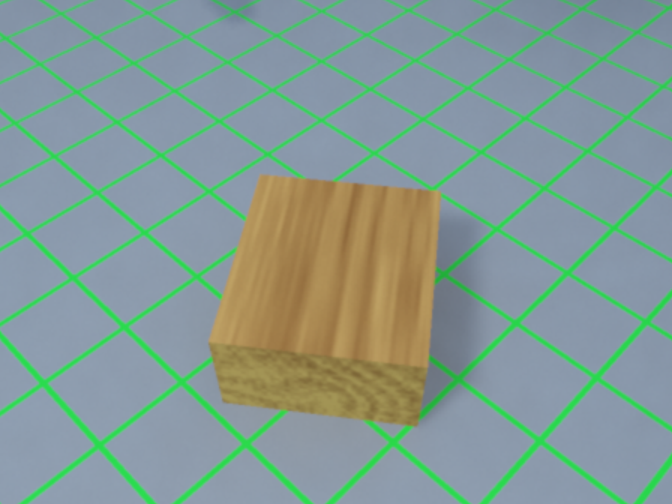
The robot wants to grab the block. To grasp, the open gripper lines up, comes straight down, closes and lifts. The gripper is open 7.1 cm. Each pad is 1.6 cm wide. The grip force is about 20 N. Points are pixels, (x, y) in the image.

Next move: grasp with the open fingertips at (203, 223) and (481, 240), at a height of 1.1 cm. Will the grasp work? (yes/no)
yes
